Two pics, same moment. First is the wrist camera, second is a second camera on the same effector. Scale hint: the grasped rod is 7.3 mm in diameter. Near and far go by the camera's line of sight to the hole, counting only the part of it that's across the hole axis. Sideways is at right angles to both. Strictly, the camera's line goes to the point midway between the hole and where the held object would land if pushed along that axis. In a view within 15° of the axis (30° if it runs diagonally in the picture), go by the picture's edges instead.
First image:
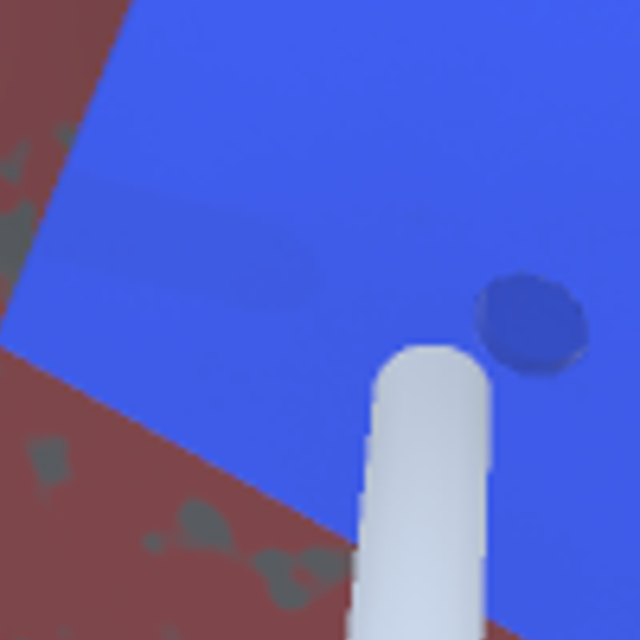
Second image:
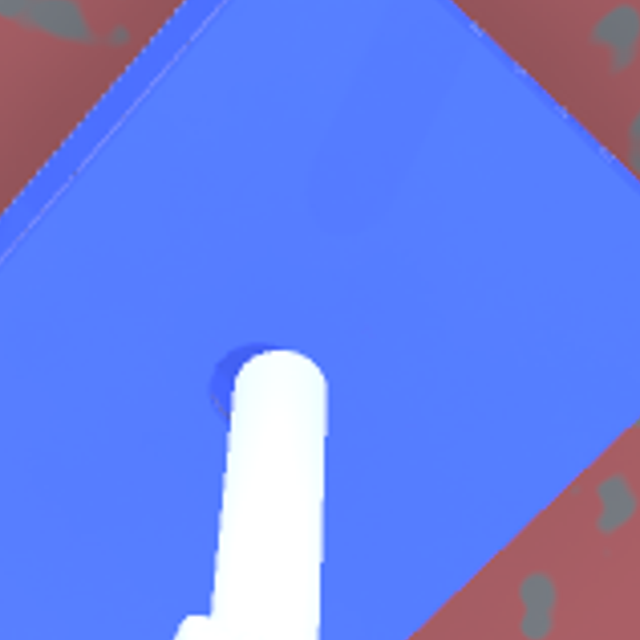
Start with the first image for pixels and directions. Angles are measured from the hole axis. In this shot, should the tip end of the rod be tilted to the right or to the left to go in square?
It should be tilted to the right.
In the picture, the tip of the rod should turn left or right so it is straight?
right
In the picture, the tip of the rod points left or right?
left
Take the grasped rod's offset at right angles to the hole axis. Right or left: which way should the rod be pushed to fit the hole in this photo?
It should be pushed to the right.
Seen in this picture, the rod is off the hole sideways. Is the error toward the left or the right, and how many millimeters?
Toward the left, 3.4 mm
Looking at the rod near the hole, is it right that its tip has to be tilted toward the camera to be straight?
Yes
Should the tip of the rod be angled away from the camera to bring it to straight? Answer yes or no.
no
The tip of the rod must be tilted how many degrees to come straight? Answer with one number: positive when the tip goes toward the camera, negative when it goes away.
+5°
